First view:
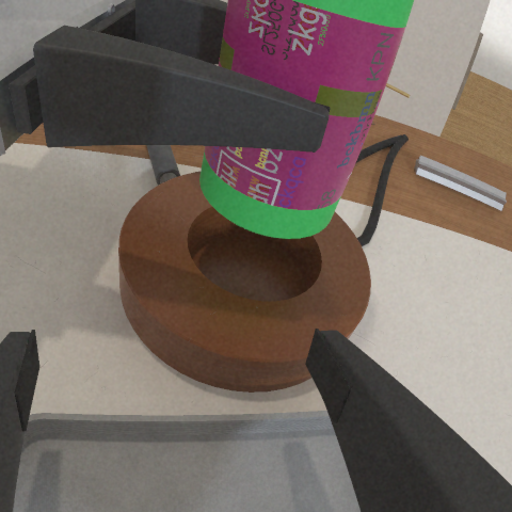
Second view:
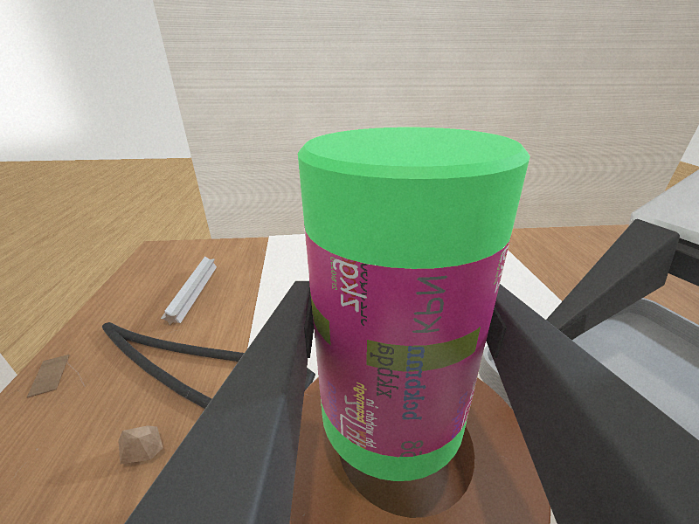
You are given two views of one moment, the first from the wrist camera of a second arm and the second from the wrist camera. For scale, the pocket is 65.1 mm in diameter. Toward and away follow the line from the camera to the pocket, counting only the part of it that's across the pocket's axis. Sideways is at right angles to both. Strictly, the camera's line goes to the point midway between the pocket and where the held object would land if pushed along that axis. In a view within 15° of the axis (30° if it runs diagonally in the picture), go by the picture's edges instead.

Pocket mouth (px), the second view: [404, 438]
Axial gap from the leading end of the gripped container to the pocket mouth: 0.0249 m
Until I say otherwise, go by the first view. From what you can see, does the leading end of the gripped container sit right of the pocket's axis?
No
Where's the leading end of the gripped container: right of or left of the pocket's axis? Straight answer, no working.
Left
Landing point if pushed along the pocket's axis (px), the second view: [388, 442]
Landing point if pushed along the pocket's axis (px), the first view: [256, 233]
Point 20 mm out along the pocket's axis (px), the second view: [408, 413]
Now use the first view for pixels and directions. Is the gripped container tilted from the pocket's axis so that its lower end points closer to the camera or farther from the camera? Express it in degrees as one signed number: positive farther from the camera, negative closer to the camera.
-1
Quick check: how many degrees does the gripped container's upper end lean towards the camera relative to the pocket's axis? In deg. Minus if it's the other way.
-1
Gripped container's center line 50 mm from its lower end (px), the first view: [295, 92]
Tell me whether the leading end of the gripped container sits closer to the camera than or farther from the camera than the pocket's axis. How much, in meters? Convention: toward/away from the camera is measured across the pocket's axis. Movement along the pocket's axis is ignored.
Farther, 0.0082 m
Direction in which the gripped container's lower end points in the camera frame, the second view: [0.02, 0.87, 0.49]
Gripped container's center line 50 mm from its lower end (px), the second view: [397, 321]
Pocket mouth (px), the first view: [256, 245]
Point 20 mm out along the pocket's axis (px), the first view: [265, 213]
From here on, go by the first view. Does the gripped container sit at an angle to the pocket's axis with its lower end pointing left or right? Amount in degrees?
Left, 2 degrees
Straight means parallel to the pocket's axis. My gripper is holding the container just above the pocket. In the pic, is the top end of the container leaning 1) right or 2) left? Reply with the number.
1
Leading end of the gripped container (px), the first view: [266, 193]
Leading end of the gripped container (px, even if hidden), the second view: [391, 410]
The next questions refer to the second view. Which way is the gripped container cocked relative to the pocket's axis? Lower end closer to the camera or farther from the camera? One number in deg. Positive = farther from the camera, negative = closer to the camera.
-2
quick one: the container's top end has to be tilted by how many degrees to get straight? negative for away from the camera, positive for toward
+2°
